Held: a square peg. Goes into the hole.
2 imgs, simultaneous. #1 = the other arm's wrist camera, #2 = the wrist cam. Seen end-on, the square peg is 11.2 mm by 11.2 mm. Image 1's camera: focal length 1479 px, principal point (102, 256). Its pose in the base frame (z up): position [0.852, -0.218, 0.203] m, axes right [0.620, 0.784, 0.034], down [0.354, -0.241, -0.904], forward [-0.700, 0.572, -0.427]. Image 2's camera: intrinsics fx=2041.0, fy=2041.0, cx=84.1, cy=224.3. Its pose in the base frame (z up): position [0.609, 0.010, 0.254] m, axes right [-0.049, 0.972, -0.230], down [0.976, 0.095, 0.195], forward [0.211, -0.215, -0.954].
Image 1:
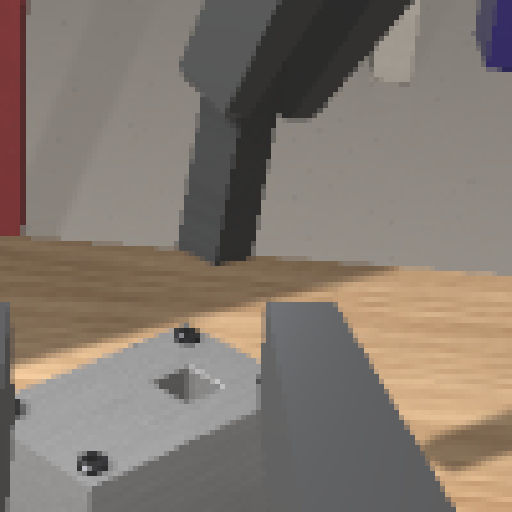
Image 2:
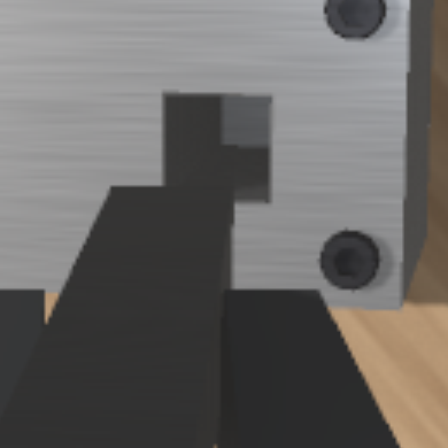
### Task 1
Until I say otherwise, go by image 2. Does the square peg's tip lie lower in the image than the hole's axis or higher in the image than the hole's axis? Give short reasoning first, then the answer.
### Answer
Tip at (172, 245), hole at (217, 148)
Gap along the axis ≈ 32.9 mm
Pushed straight in, it lands at (229, 183)
Its miss has a component of 34.4 px down in the image
Scale that way ≈ 9.15 px/mm
Offset = 34.4 / 9.15 = 3.8 mm
=> lower

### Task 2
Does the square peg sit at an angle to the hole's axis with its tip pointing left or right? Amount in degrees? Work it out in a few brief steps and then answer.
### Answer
Tip at (172, 245)
50 mm back along its center line: (131, 397)
If it were straight, that would be at (35, 394)
The difference has a component of 94.2 px right
At about 14.18 px/mm, that's 94.2 / 14.18 = 6.6 mm
Its tail end leans asin(6.6 / 50) = 8° that way, so its tip points left
=> left, 8 degrees
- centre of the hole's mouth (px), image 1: (187, 384)
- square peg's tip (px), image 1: (214, 253)
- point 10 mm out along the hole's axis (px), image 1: (190, 344)
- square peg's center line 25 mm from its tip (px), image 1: (233, 138)
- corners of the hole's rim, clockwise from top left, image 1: (151, 382), (188, 366), (224, 386), (187, 403)
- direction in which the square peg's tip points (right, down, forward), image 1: [-0.13, 0.93, 0.34]
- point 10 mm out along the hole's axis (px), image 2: (201, 164)
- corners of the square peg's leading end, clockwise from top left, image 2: (111, 185), (233, 187), (232, 306), (111, 303)
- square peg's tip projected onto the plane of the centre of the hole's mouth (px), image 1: (204, 389)

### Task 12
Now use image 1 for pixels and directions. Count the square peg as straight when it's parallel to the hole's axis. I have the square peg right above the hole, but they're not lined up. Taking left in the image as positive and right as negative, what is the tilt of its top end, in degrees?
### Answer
-5°

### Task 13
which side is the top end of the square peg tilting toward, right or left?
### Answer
right
